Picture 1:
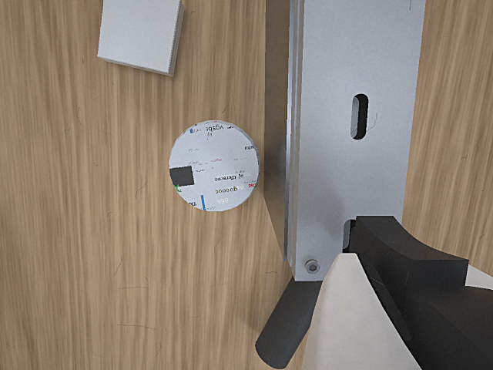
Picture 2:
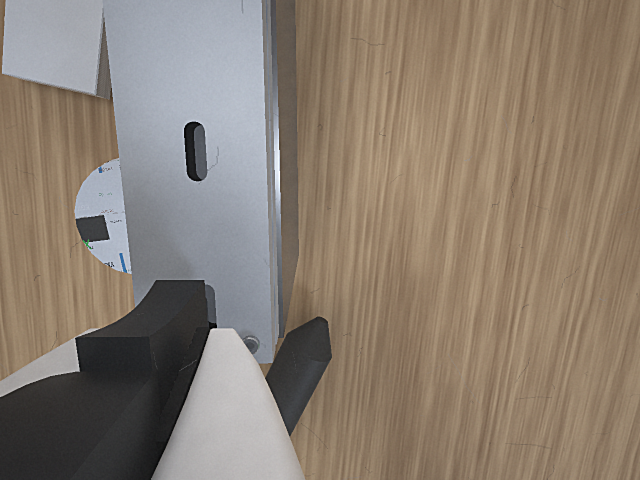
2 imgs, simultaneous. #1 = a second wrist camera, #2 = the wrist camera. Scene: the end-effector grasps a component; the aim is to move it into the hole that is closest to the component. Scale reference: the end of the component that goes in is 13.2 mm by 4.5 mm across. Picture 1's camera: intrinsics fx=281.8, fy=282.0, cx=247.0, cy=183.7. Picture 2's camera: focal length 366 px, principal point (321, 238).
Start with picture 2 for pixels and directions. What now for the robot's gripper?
It's lined up and straight, so guide it straight in.
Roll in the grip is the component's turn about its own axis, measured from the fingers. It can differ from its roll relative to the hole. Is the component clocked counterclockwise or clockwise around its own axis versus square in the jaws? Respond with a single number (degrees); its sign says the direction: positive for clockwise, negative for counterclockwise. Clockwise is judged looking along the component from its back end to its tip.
0
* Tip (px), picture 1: (356, 245)
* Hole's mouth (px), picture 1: (350, 238)
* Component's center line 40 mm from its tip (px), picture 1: (447, 339)
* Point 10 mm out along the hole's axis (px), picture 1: (363, 251)
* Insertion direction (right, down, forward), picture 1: [-0.02, -0.19, 0.98]
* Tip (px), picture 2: (199, 318)
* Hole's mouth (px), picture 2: (206, 309)
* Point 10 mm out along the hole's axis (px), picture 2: (193, 326)
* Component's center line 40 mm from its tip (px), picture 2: (106, 440)
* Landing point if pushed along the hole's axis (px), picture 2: (205, 309)
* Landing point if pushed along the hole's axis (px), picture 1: (350, 238)
